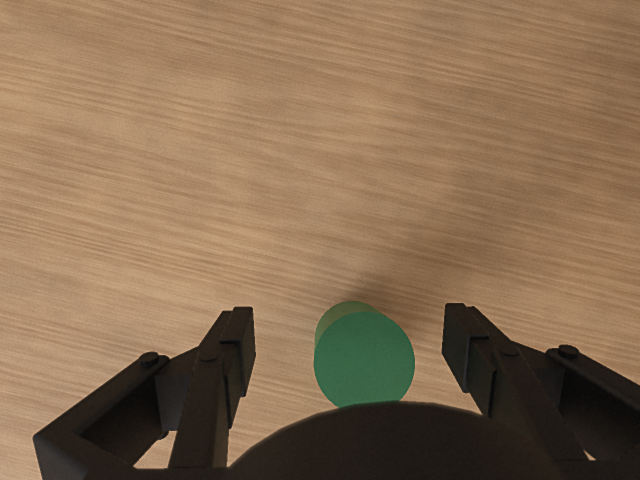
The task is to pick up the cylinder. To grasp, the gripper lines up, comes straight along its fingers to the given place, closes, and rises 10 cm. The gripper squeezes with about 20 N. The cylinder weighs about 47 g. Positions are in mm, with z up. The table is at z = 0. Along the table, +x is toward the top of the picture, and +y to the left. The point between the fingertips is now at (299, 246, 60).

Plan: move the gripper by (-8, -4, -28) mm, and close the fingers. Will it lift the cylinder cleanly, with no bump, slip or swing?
Yes

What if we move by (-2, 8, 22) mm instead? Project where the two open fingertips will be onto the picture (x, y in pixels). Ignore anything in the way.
(212, 349) and (436, 345)
